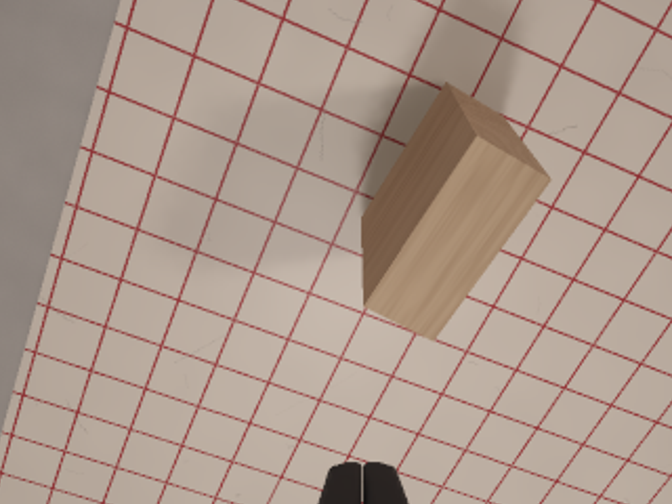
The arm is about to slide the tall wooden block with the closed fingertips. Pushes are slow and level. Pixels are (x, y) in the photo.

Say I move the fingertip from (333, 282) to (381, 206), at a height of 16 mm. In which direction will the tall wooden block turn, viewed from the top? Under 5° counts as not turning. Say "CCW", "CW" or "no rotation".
CW
